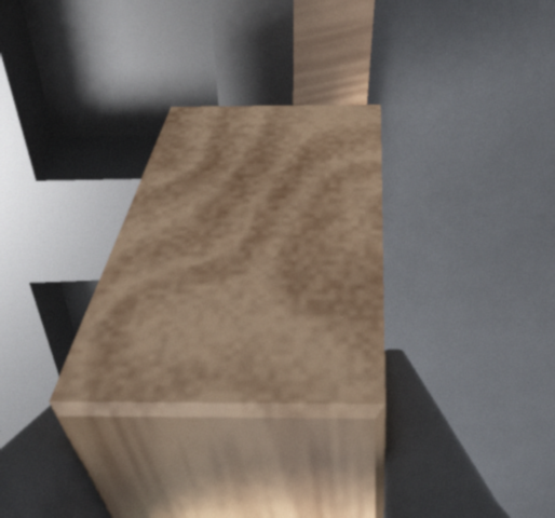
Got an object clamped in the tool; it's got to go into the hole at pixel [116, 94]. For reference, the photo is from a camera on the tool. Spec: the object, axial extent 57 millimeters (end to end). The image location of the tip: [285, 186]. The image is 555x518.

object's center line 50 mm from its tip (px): [245, 440]
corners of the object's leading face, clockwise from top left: [179, 109], [374, 107], [374, 252], [211, 252]
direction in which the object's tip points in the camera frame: [0.03, -0.68, 0.73]
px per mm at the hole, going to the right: 6.1
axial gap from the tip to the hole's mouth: 14.4 mm
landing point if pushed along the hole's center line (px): [281, 144]
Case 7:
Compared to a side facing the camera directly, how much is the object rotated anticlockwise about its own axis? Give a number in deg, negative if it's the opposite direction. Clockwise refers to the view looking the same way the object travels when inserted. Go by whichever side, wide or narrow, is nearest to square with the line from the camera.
12.1
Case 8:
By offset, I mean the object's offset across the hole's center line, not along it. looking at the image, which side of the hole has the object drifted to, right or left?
right
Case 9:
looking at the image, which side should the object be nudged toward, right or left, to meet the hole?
left
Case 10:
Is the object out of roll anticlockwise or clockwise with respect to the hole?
anticlockwise
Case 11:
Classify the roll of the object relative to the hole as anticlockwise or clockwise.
anticlockwise
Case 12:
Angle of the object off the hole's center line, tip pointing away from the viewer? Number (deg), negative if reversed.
-5.1
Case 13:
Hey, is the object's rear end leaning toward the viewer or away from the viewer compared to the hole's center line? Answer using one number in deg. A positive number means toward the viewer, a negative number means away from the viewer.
-5.1
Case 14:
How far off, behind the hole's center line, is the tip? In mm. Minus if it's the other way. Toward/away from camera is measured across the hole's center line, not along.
5.3
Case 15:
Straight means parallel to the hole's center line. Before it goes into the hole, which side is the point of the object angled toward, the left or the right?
It's angled toward the right.
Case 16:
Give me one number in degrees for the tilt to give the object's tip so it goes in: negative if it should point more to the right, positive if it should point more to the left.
+7.2°
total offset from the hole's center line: 30.2 mm
